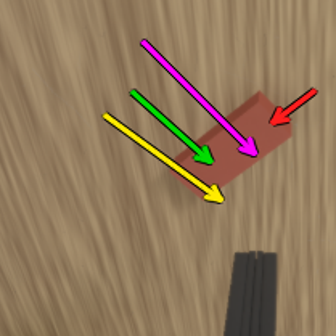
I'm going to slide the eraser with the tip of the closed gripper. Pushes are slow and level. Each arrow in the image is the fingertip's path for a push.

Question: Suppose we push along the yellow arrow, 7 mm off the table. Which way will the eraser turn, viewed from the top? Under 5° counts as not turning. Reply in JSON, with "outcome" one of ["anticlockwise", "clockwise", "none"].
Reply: {"outcome": "anticlockwise"}
